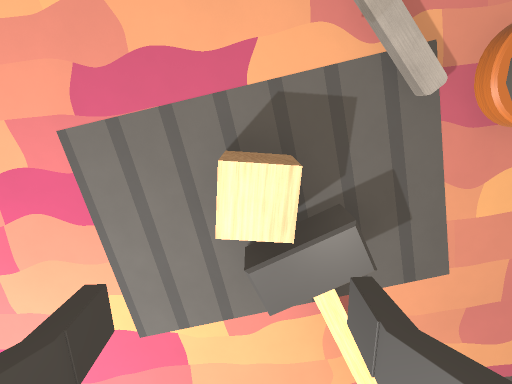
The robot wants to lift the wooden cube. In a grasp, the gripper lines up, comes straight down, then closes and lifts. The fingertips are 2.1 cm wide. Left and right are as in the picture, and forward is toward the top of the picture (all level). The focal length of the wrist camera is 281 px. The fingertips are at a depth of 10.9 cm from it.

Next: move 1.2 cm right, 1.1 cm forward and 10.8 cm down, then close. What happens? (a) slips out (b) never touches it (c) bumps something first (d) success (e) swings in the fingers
d

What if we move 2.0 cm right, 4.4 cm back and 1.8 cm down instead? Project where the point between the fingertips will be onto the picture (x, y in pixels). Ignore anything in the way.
(275, 357)

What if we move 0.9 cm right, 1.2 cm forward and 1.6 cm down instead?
(252, 257)

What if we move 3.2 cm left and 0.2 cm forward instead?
(146, 299)

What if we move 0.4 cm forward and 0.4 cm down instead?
(230, 289)
